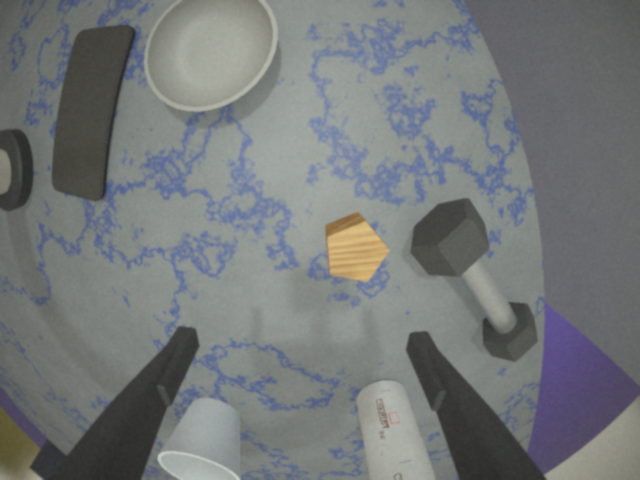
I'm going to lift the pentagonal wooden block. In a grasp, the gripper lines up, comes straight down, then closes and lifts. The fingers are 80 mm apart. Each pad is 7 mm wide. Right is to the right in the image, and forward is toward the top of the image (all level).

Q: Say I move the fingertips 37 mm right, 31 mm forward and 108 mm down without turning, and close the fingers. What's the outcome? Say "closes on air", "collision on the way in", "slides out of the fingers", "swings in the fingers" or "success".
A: closes on air
